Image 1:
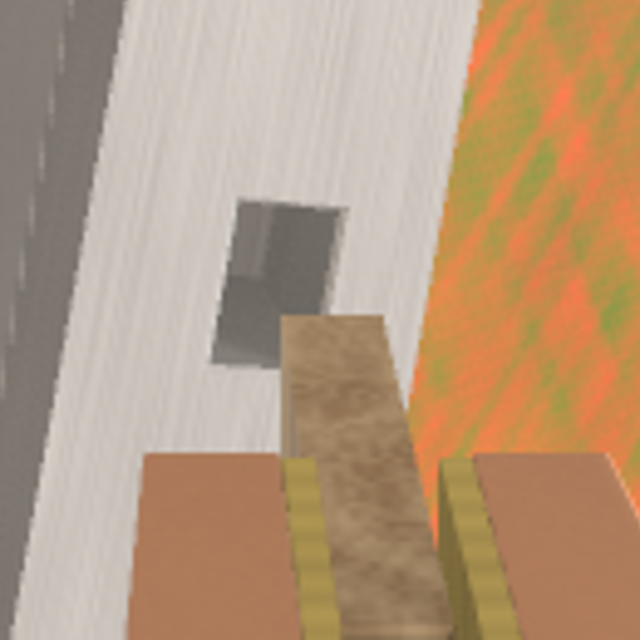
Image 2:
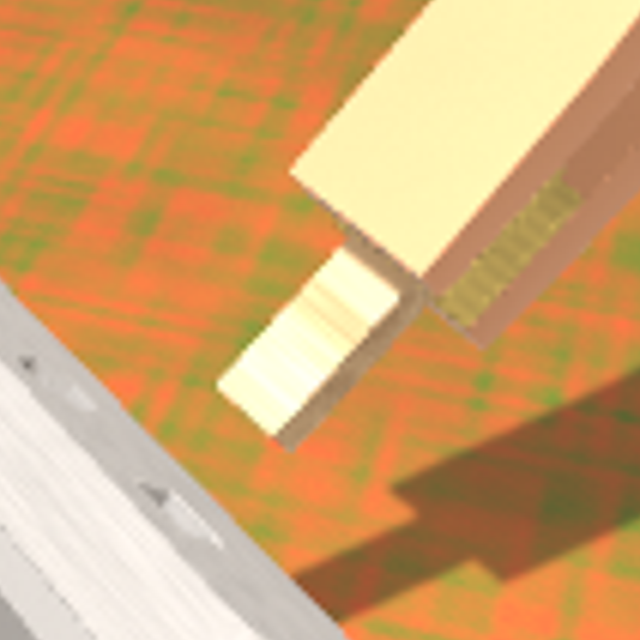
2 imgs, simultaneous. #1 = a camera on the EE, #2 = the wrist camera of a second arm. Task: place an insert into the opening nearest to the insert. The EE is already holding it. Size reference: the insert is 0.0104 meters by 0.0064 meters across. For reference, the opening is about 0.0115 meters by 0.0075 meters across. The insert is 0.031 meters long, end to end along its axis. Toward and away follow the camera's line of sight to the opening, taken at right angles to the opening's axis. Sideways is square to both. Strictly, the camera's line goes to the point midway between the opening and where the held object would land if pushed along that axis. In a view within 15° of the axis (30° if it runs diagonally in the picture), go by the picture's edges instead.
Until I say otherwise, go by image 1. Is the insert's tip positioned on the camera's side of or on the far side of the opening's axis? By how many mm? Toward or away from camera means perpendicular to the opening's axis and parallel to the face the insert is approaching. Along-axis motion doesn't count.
1.0 mm to the camera's side
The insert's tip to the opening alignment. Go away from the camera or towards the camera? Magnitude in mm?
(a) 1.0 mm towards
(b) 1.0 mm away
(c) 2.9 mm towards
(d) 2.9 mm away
b
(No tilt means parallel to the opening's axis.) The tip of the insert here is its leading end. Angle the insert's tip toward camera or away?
toward
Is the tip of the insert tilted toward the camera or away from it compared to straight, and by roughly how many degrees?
Away from the camera, 7°
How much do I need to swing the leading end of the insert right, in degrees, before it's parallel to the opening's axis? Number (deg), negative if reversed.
-10
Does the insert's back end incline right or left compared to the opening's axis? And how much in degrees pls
10° left
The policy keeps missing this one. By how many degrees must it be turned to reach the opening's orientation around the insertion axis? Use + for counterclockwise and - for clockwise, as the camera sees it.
-10°
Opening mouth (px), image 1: (276, 289)
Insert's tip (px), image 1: (331, 393)
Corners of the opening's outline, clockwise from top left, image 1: (239, 204), (341, 213), (312, 375), (210, 367)
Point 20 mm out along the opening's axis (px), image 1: (363, 457)
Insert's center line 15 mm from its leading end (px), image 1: (356, 536)
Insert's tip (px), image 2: (253, 420)
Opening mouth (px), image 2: (178, 511)
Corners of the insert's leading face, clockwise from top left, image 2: (214, 385), (235, 402), (291, 454), (271, 437)
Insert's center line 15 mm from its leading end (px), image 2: (337, 327)
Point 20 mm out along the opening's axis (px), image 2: (272, 378)
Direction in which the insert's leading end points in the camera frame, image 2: [-0.67, 0.74, 0.04]
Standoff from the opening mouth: 14.5 mm
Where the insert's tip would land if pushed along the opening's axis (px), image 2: (185, 516)
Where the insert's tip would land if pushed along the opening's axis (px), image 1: (270, 277)
